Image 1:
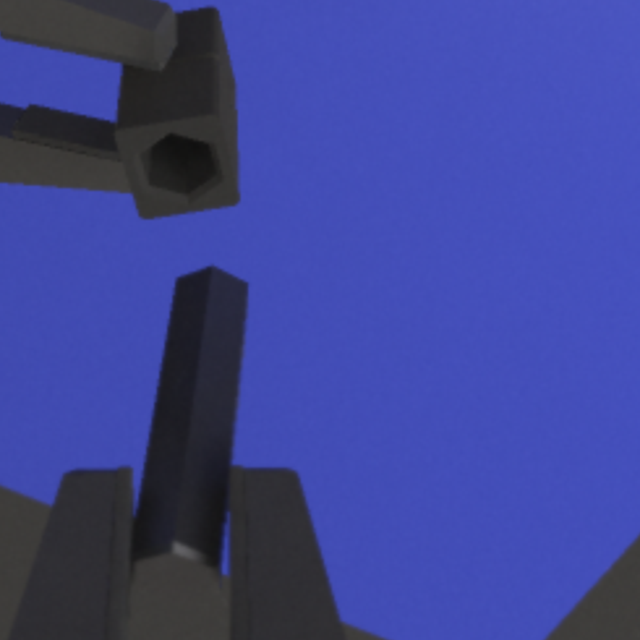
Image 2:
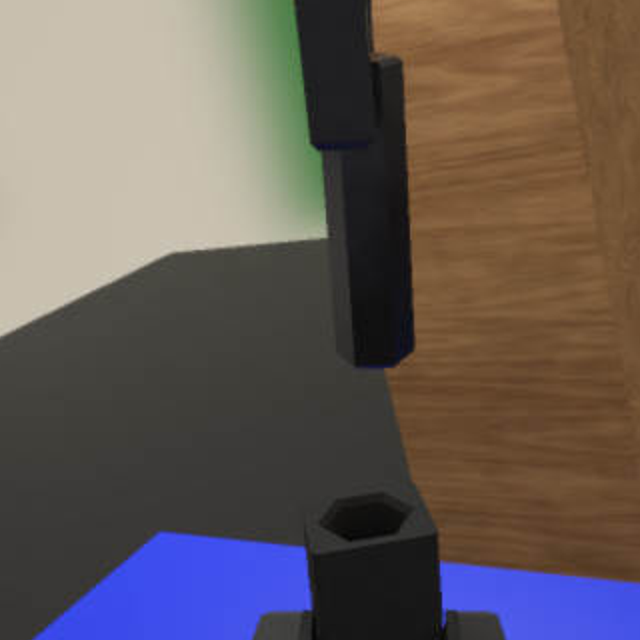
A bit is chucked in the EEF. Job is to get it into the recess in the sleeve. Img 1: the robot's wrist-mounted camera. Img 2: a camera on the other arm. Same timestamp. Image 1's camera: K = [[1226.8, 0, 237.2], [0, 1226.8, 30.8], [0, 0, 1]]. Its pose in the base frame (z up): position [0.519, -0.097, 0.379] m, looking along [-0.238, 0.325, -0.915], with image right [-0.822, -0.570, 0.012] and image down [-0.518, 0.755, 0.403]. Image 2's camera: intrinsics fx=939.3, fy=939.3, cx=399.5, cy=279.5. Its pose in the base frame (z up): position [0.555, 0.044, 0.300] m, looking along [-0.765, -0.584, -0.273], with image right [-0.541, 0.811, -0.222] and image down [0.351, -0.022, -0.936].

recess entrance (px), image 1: [178, 168]
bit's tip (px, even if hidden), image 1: [212, 291]
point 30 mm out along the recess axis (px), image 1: [172, 345]
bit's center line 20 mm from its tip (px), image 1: [193, 434]
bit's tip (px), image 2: [376, 355]
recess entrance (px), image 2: [366, 515]
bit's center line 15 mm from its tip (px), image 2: [369, 240]
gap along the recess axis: 19.4 mm
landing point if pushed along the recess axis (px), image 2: [387, 497]
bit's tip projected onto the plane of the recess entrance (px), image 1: [212, 183]

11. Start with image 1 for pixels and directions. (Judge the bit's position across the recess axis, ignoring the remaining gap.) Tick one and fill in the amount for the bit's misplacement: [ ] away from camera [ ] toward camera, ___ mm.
Away from camera, 2.4 mm

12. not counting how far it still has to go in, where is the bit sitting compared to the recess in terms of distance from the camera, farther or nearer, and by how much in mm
farther, 2.4 mm

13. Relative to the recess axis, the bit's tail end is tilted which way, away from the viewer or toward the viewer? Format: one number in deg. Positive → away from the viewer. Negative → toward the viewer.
+1.4

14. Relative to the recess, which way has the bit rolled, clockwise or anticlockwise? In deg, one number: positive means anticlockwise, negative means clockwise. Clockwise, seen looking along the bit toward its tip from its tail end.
-11.5

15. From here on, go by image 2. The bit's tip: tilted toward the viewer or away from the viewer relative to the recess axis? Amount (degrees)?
5.9° away

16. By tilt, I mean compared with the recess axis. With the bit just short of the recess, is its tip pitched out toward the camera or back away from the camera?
Back away from the camera
